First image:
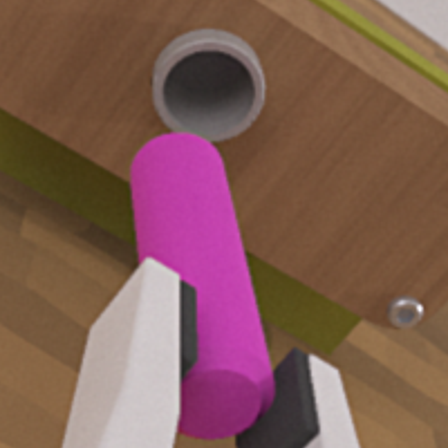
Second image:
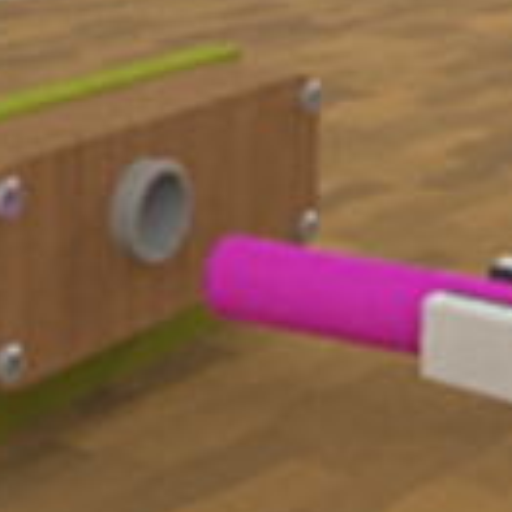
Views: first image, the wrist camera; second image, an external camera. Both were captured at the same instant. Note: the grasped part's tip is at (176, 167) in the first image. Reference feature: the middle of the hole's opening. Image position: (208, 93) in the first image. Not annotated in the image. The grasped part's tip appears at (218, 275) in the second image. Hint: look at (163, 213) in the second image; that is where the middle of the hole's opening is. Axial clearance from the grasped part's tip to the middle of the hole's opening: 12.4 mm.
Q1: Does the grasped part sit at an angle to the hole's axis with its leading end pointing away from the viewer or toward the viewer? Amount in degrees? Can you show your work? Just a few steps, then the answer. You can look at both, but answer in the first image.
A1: If it were straight, the grasped part would be seen about 28° from end-on
It's seen about 30° from end-on
Its rear end leans 30 - 28 = 2° away from the viewer, so its leading end points toward the viewer
Answer: Toward, 2 deg

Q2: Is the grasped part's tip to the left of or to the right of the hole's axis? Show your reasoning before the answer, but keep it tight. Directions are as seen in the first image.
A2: Leading end at (176, 167), hole at (208, 93)
Gap along the axis ≈ 12.4 mm
Pushed straight in, it lands at (173, 132)
Its miss has a component of 38.4 px to the left
Scale that way ≈ 6.18 px/mm
Offset = 38.4 / 6.18 = 6.2 mm
Answer: Left

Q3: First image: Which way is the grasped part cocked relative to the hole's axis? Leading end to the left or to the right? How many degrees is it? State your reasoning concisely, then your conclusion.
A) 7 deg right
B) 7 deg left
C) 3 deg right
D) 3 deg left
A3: Leading end at (176, 167)
50 mm back along its center line: (211, 375)
If it were straight, that would be at (188, 361)
The difference has a component of 21.9 px to the right
At about 8.35 px/mm, that's 21.9 / 8.35 = 2.6 mm
Its rear end leans asin(2.6 / 50) = 3° that way, so its leading end points to the left
Answer: D

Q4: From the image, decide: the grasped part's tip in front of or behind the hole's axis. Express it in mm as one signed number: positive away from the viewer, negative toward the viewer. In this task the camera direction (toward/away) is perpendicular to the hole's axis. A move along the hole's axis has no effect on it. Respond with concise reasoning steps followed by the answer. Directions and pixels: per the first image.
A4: The first image: leading end at (176, 167), hole at (208, 93)
The second image: leading end at (218, 275), hole at (163, 213)
Let g be the gap along the axis, d the offset away from the first image's camera, and s the offset to the right in the first image
s ≈ -6.2 mm
In the first image it looks 10.7 mm out along the axis: 0.41 g + 0.91 d + 0.03 s = 10.7
In the second image it looks 11.6 mm out along the axis: 0.83 g + 0.48 d + 0.29 s = 11.6
Solving: g = 12.5 mm, d = 6.3 mm
Answer: 6.3

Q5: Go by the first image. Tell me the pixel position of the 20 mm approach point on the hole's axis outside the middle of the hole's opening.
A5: (215, 149)

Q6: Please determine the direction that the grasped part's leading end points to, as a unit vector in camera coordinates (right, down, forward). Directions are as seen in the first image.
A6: [-0.09, -0.52, 0.85]

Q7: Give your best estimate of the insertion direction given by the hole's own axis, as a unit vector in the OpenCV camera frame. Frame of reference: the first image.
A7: [-0.03, -0.49, 0.87]

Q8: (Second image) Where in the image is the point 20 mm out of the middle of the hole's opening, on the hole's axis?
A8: (258, 232)

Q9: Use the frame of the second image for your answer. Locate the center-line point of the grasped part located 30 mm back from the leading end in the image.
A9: (374, 304)

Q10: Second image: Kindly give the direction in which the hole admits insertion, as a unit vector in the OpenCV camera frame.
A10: [-0.88, -0.12, 0.47]

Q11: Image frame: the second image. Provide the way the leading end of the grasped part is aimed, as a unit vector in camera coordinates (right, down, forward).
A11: [-0.91, -0.11, 0.40]

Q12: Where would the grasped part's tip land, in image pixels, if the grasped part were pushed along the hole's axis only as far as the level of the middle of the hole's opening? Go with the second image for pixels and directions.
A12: (160, 262)

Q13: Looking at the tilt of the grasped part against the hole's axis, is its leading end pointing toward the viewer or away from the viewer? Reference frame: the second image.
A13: Toward

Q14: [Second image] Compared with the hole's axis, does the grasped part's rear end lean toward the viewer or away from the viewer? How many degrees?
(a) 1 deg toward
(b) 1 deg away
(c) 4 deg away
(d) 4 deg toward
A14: c

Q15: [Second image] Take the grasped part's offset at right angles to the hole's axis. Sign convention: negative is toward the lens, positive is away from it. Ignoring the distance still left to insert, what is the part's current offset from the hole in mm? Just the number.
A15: 2.5

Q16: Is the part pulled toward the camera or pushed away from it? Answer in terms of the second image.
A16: pushed
